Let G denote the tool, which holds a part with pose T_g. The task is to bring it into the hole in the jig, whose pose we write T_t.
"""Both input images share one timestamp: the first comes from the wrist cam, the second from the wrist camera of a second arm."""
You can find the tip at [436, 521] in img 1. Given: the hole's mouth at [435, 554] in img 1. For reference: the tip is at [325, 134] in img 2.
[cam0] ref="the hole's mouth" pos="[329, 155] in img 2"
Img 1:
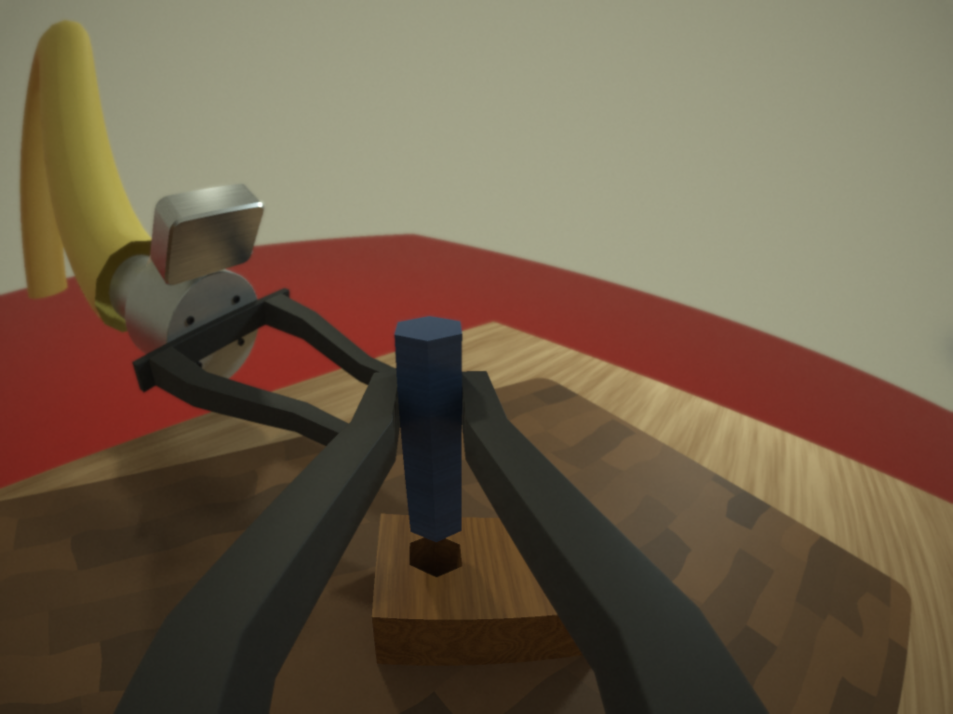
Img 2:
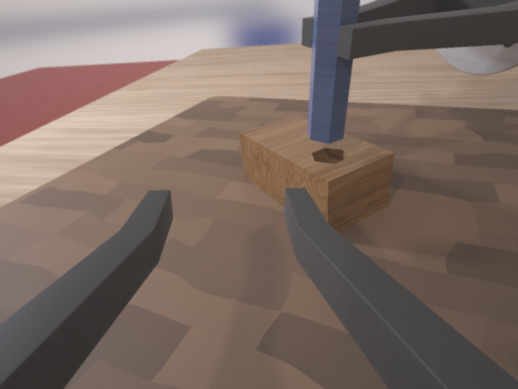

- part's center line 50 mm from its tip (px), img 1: [429, 380]
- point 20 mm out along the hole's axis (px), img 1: [439, 512]
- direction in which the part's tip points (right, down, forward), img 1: [-0.02, 0.91, 0.41]
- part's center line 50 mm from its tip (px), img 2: [334, 22]
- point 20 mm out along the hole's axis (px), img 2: [330, 117]
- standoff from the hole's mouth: 12.4 mm
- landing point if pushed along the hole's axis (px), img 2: [324, 157]
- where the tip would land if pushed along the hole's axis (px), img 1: [433, 546]
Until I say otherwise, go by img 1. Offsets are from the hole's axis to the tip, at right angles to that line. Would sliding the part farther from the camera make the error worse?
Yes
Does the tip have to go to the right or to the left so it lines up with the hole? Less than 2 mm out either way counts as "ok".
ok
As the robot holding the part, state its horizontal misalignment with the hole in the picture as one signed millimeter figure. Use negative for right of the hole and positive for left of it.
+0.9 mm
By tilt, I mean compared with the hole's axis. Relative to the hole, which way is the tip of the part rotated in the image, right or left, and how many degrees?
Right, 6 degrees
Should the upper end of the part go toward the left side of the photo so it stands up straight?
No
